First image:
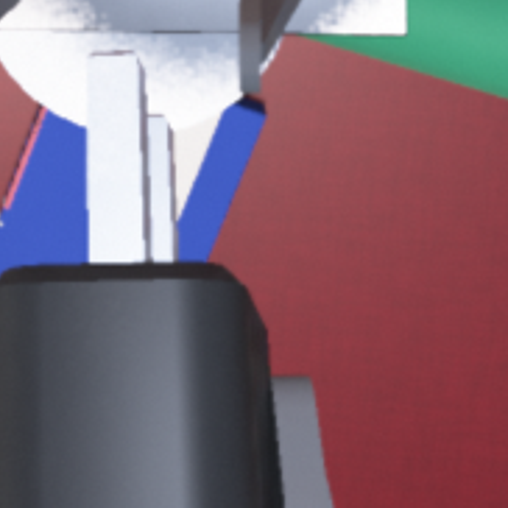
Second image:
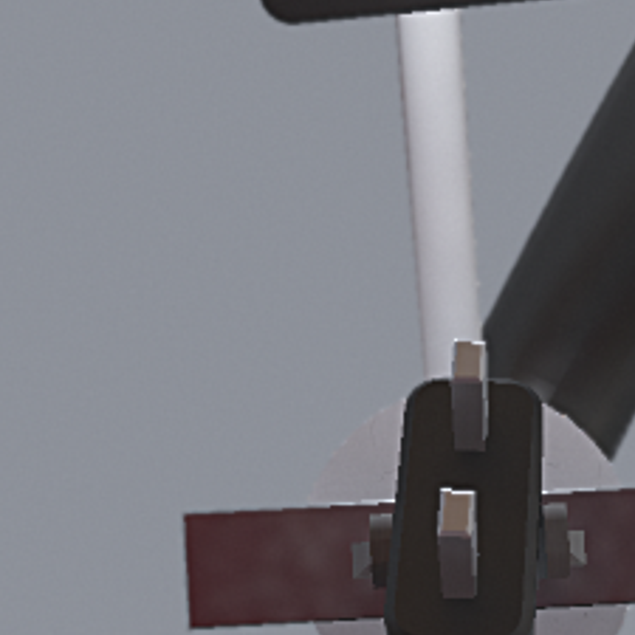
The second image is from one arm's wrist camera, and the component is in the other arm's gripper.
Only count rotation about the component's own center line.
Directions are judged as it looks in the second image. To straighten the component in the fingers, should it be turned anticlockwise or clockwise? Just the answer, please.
anticlockwise
